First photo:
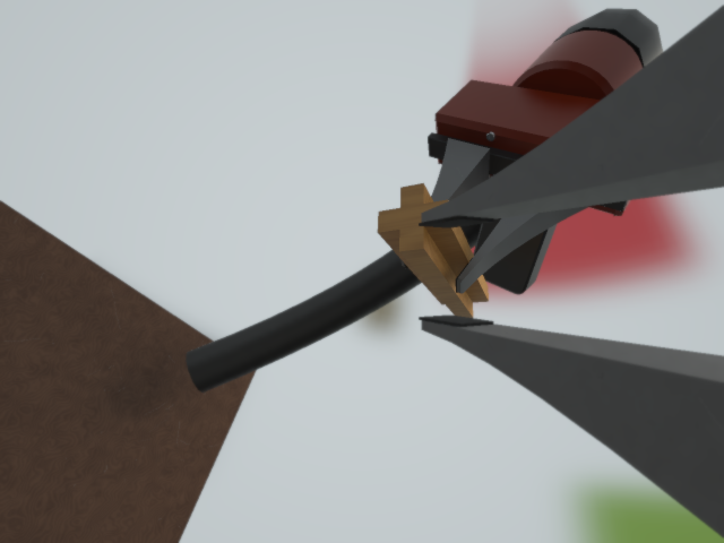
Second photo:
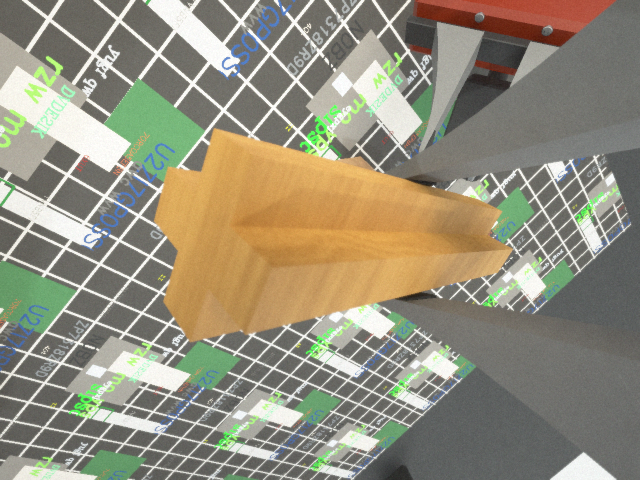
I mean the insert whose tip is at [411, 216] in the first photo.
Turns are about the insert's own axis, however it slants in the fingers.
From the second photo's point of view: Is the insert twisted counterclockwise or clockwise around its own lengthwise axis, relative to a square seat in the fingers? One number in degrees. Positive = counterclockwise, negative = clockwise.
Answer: -31

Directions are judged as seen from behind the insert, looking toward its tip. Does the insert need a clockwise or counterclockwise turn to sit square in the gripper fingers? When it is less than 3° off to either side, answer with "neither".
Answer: Counterclockwise
